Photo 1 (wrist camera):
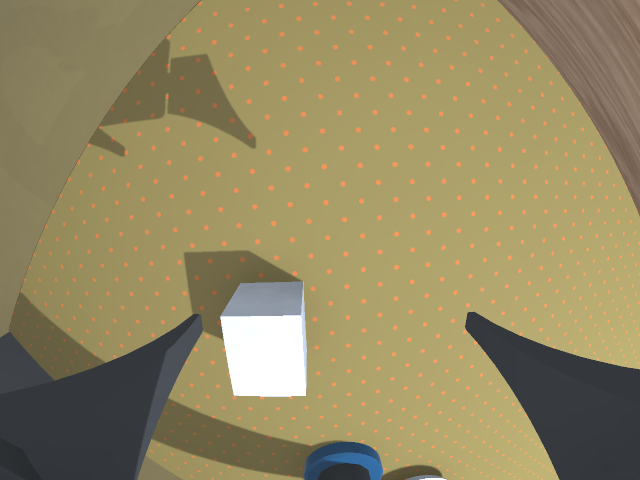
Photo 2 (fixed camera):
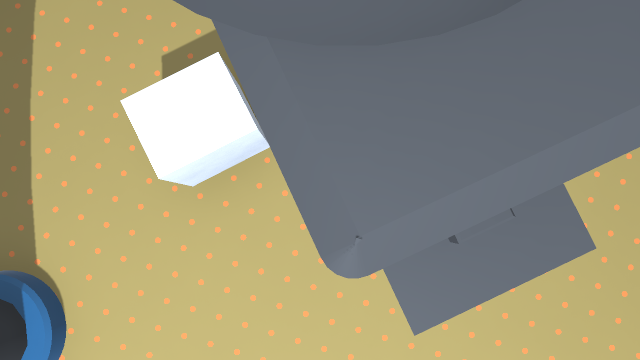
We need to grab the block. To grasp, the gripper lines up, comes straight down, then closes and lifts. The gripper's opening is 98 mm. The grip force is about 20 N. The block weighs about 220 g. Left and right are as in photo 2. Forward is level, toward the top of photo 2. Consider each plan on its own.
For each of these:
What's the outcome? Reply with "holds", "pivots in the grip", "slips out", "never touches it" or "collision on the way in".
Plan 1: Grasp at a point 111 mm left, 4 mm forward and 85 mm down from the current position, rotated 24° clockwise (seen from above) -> never touches it
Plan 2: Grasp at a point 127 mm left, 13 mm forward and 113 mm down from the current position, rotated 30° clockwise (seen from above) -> slips out
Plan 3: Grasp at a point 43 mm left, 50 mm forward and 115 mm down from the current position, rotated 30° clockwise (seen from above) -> collision on the way in
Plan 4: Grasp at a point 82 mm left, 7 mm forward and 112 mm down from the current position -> holds
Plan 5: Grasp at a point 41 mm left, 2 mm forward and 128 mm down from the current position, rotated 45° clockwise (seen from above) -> slips out
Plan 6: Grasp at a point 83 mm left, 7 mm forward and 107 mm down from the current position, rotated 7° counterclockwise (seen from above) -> holds
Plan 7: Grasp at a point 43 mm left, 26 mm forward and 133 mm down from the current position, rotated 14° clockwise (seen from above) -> slips out
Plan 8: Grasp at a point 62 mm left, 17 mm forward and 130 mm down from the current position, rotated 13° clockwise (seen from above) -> holds
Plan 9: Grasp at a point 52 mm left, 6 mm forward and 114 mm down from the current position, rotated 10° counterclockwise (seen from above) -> holds
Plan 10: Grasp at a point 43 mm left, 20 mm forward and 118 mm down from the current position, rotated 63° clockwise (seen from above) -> collision on the way in
